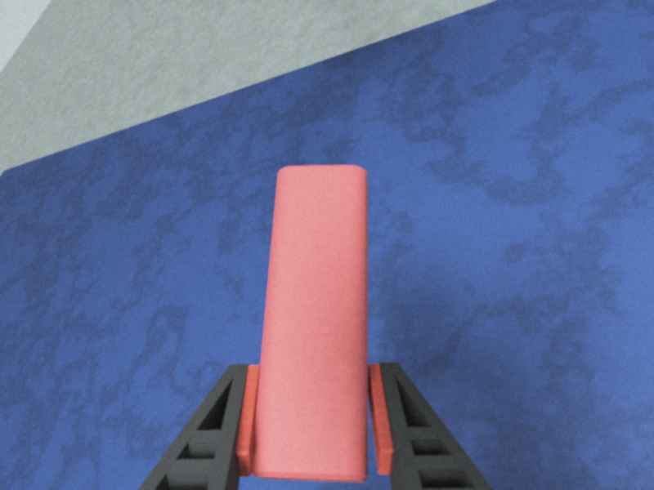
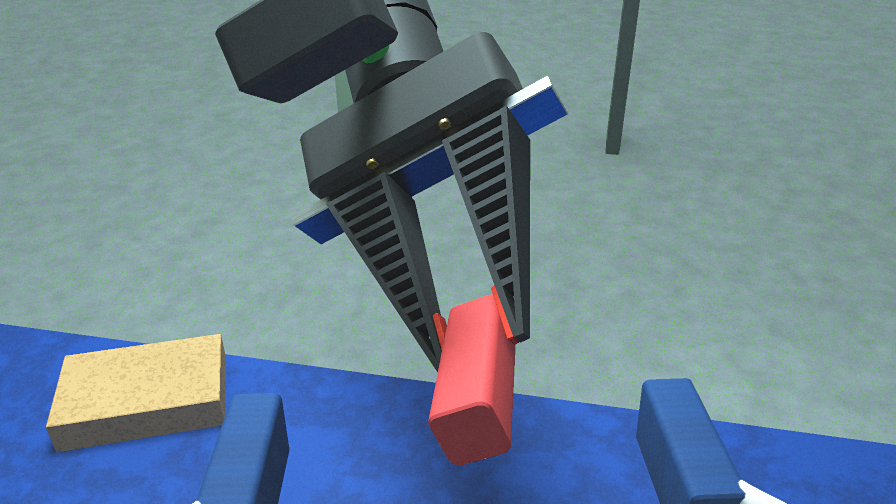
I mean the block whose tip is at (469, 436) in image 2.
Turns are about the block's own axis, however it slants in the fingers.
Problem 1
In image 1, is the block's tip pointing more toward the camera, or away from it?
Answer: Away

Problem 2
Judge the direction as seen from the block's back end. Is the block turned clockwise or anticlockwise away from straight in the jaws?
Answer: Anticlockwise

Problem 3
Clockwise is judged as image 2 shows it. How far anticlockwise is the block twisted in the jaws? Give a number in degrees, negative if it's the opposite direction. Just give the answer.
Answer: -5

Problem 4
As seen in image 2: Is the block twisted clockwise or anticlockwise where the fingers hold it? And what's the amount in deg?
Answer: 5 degrees clockwise

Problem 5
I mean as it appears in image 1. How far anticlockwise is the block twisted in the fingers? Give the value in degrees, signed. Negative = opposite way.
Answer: +5
